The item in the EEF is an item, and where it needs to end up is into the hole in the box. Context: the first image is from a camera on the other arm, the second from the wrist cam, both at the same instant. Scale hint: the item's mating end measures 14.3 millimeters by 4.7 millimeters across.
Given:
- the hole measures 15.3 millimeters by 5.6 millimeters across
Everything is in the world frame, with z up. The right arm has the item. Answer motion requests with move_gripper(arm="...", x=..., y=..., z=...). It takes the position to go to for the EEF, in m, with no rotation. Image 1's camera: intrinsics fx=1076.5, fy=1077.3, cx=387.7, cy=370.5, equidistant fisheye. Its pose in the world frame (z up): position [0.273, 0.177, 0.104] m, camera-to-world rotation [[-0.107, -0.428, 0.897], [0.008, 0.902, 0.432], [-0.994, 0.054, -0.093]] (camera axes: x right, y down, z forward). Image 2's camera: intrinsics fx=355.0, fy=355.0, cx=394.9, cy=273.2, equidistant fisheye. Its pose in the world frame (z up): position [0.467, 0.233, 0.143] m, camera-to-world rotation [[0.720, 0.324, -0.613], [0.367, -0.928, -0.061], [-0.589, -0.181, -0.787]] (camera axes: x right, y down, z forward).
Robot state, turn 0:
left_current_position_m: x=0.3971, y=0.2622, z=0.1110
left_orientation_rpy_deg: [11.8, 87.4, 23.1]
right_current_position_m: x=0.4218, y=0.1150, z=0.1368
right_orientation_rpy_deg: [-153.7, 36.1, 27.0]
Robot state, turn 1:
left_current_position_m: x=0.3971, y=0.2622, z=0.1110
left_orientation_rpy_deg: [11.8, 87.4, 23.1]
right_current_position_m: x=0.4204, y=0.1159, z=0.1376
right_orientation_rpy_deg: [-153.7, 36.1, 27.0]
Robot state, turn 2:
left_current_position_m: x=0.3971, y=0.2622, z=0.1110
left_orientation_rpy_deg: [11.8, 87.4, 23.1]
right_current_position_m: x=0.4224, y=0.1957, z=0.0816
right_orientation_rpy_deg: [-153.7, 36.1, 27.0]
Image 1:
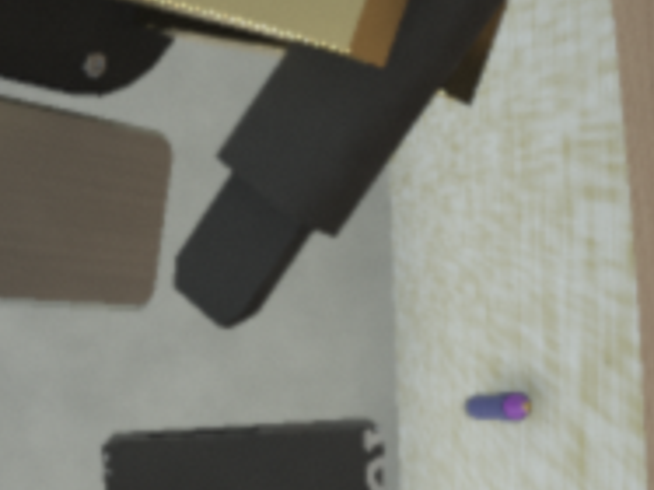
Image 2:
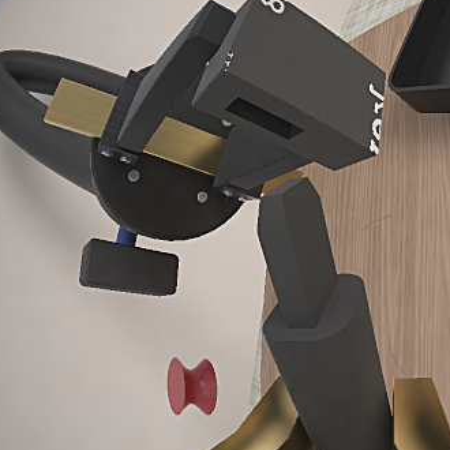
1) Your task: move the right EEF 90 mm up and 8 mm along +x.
move_gripper(arm="right", x=0.4304, y=0.1957, z=0.1716)
